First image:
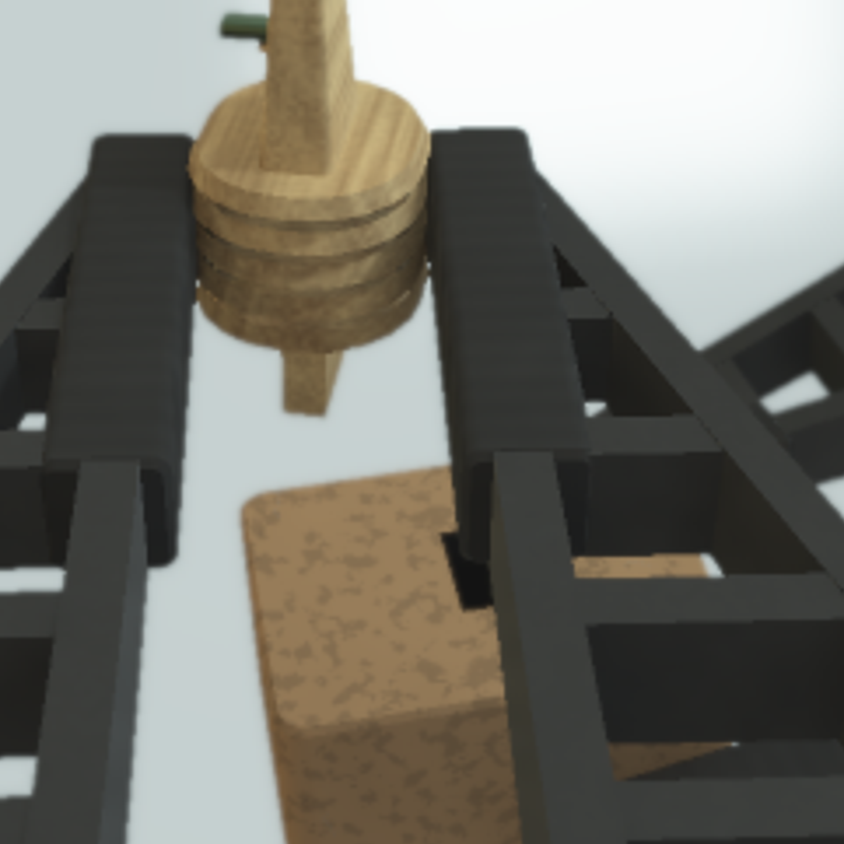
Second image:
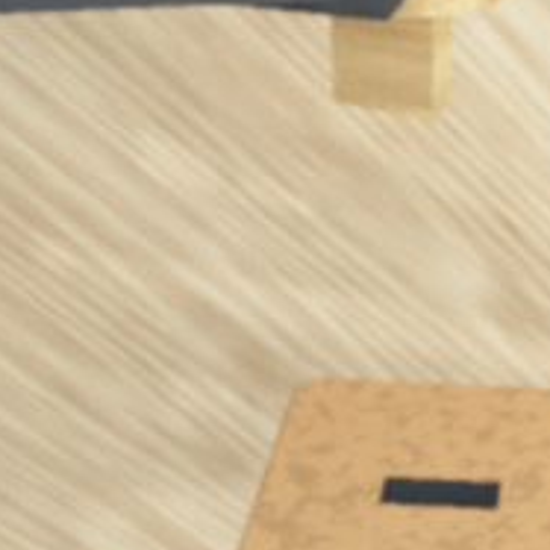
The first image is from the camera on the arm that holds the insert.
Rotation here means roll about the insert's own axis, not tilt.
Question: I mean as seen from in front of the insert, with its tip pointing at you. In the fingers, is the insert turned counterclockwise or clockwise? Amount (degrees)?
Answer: Counterclockwise, 12 degrees
